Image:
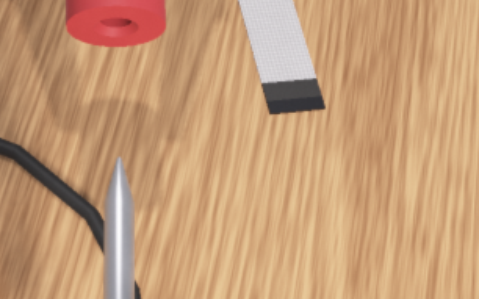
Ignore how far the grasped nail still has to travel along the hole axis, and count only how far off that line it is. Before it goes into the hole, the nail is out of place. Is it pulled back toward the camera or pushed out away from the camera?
Pushed out
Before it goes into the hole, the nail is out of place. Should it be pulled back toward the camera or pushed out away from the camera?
Pulled back
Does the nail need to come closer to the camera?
Yes.
